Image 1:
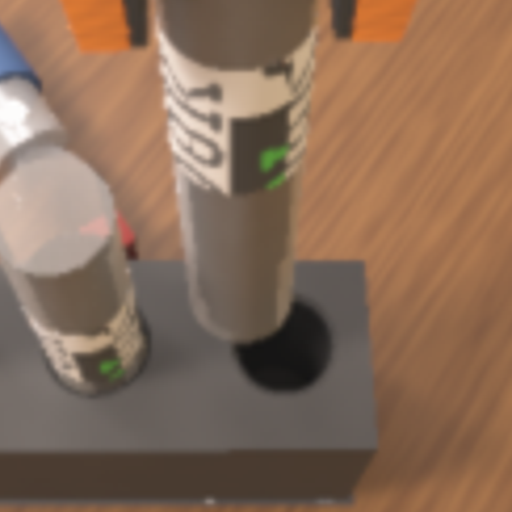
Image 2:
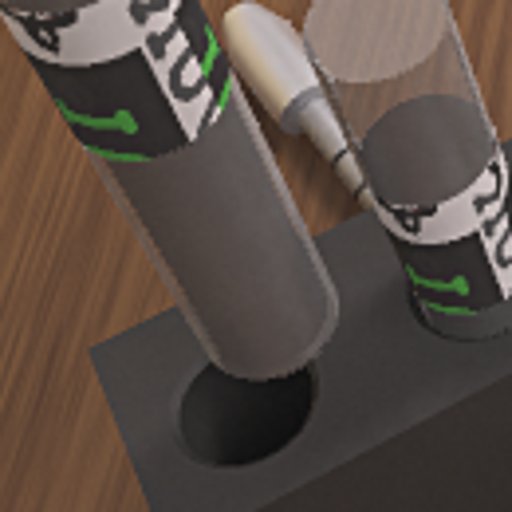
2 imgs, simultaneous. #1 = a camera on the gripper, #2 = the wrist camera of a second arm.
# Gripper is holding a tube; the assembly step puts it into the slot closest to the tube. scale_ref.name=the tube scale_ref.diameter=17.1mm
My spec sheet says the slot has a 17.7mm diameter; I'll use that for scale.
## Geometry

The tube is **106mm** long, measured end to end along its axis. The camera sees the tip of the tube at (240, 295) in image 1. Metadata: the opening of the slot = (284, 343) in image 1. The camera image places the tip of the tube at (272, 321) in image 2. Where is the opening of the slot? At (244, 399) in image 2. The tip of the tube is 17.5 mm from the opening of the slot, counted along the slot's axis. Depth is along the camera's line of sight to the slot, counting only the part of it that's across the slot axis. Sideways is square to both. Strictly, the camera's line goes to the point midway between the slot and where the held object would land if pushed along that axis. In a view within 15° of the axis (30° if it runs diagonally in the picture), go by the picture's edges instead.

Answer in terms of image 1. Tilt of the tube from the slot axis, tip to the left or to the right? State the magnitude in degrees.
Right, 1°
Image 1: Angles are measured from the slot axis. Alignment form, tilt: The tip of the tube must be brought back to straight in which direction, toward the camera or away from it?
The tip must be brought back 3° away from the camera.
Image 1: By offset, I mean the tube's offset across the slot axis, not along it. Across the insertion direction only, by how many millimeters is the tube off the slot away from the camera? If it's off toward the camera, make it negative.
+2.0 mm
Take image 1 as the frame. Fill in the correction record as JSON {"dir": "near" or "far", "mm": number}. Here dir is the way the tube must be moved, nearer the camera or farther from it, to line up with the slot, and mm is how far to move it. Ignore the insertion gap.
{"dir": "near", "mm": 2.0}
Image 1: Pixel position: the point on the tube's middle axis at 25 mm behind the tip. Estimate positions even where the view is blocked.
(239, 230)
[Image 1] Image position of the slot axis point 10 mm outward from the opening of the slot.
(287, 325)
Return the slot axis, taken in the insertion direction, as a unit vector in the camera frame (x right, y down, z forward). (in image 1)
[0.01, 0.47, 0.88]
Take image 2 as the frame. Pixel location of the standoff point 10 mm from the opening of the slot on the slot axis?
(221, 363)
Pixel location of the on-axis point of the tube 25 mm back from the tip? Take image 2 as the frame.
(219, 223)
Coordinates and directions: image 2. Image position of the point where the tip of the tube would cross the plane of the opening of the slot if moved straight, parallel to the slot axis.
(309, 386)
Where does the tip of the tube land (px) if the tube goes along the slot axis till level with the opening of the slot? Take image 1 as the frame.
(239, 327)
